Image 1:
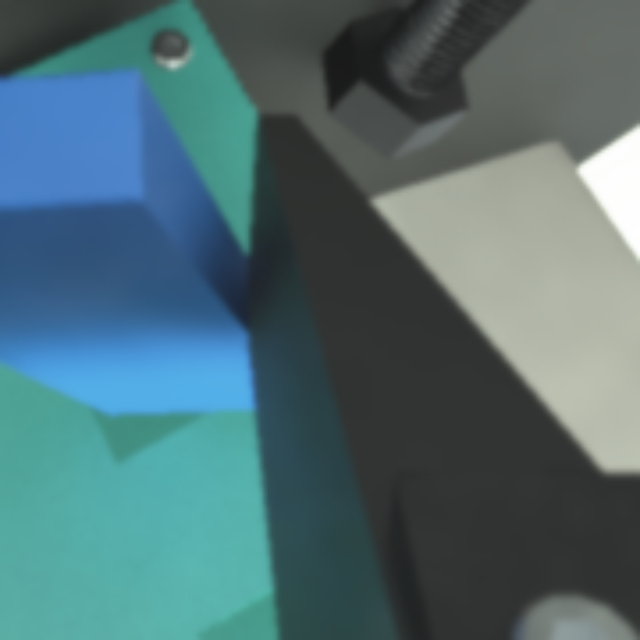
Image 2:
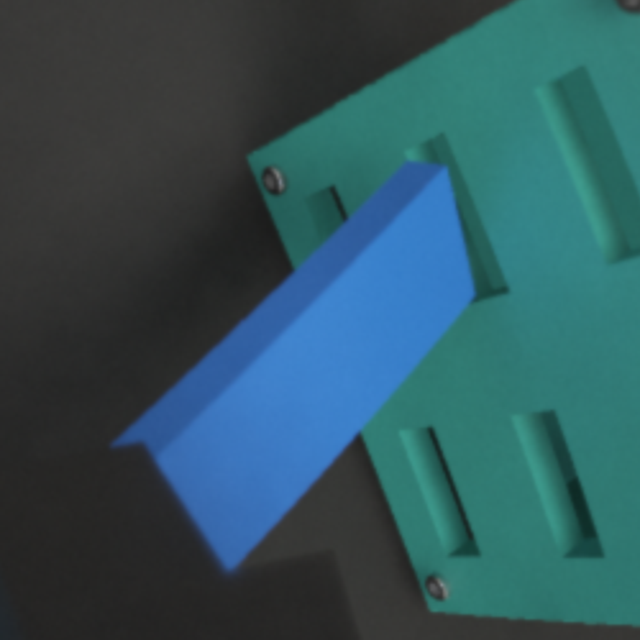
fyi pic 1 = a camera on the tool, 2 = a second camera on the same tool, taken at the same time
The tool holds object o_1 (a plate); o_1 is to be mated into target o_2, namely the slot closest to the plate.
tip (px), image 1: [205, 379]
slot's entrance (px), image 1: [191, 374]
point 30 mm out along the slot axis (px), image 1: [230, 285]
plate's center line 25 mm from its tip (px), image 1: [167, 348]
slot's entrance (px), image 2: [457, 220]
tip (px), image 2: [443, 228]
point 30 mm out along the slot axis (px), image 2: [281, 305]
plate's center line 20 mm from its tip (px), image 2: [351, 329]
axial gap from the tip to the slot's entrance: 4.5 mm
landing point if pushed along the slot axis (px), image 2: [466, 217]
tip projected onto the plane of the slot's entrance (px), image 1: [199, 390]
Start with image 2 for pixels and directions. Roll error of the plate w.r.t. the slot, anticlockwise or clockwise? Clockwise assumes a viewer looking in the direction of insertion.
clockwise
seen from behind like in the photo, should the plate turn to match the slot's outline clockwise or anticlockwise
anticlockwise
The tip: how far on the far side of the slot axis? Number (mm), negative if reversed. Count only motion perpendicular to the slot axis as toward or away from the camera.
-1.7
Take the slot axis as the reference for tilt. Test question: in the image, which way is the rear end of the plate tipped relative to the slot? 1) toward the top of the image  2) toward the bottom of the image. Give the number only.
2
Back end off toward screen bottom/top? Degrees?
Toward screen bottom, 16°
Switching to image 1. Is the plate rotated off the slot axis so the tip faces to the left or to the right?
right
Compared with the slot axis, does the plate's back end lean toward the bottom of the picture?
yes
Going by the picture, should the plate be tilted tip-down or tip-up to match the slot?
tip-down
